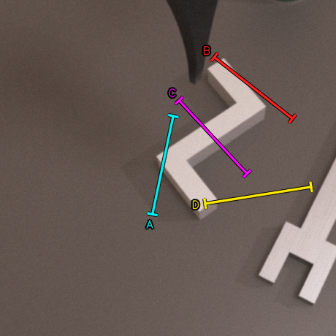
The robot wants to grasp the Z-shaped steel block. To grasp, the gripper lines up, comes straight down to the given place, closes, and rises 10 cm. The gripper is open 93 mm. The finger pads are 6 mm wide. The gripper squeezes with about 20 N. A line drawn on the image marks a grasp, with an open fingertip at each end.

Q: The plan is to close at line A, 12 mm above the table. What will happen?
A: It slips out as the fingers close.
